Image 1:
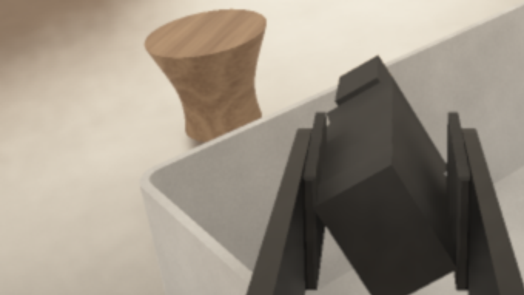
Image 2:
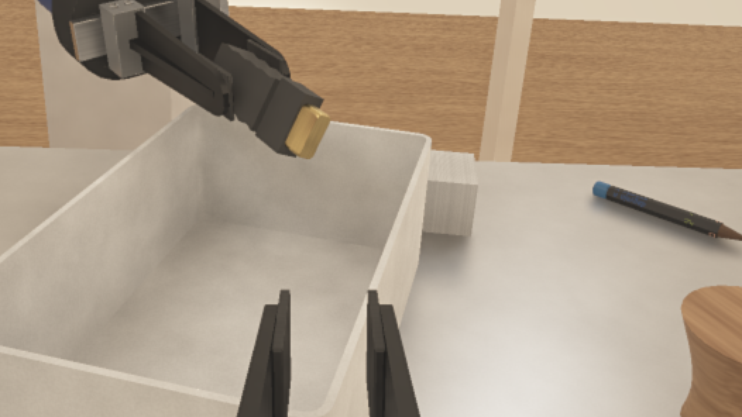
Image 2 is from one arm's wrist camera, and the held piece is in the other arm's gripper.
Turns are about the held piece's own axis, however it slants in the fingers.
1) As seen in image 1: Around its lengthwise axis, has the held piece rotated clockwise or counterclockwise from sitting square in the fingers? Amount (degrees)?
Counterclockwise, 31 deg
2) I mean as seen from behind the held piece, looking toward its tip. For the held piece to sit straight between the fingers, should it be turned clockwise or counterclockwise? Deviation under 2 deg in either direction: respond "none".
Clockwise
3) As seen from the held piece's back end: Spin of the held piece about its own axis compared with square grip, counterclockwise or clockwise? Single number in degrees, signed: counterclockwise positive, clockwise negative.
31
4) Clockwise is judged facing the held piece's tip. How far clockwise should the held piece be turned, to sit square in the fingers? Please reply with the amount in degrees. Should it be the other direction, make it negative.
-31
